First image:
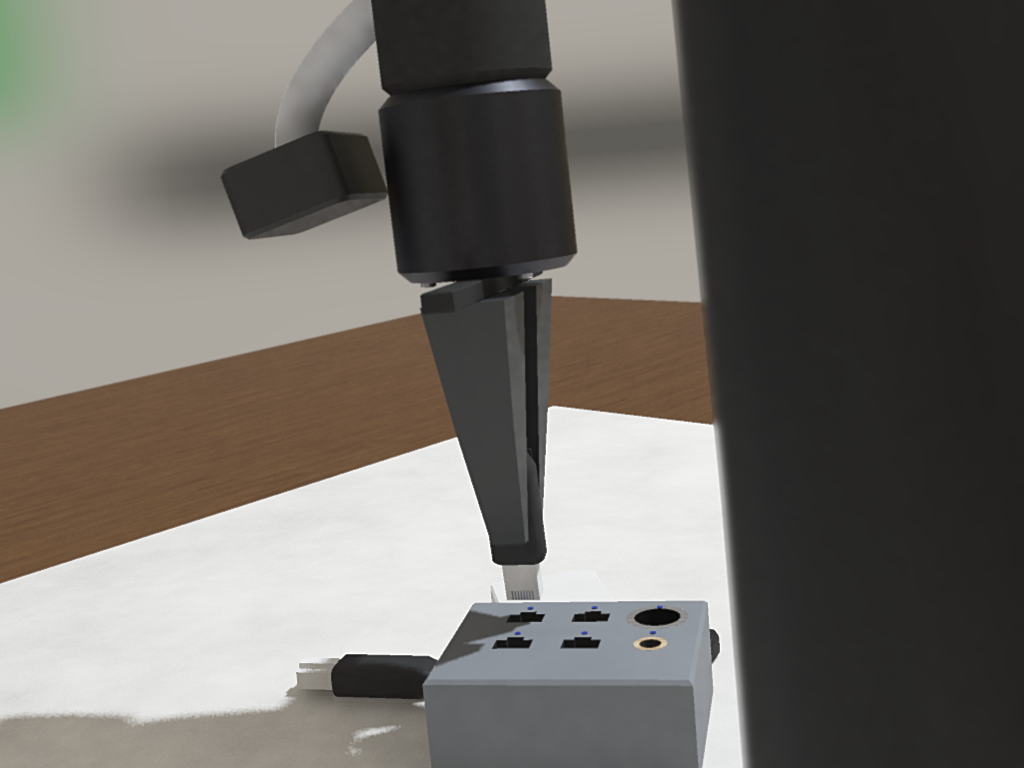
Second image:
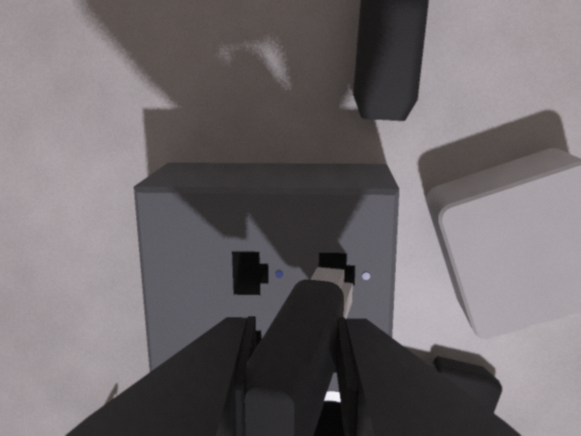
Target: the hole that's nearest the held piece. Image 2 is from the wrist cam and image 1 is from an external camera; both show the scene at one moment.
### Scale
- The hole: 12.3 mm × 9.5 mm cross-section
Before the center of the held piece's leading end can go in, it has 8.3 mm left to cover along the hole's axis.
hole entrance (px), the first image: (525, 618)
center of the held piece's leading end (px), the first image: (525, 595)
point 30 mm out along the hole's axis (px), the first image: (518, 534)
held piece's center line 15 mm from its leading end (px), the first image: (519, 557)
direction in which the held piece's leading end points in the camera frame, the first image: [0.12, 0.92, 0.37]
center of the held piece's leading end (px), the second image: (330, 290)
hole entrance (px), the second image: (332, 275)
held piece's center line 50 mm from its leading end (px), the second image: (275, 410)
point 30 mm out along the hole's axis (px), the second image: (333, 329)
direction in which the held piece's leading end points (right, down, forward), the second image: [0.24, -0.27, 0.93]
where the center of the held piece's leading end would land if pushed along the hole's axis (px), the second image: (330, 277)
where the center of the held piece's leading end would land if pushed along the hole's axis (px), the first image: (527, 618)

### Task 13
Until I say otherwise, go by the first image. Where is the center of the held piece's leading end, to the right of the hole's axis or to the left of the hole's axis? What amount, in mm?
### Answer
right, 0.5 mm

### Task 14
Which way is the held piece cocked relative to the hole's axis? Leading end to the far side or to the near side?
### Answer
far side

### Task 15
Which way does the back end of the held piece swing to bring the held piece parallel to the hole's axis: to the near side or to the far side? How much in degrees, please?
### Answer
far side, 10.1°

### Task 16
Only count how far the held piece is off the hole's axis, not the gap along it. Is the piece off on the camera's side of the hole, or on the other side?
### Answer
the camera's side

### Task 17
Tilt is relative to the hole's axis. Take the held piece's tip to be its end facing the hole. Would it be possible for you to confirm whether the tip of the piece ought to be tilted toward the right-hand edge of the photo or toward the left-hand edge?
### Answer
It ought to be tilted toward the left-hand edge.

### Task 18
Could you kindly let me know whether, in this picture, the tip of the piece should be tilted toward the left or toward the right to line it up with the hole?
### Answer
The tip should be tilted toward the left.
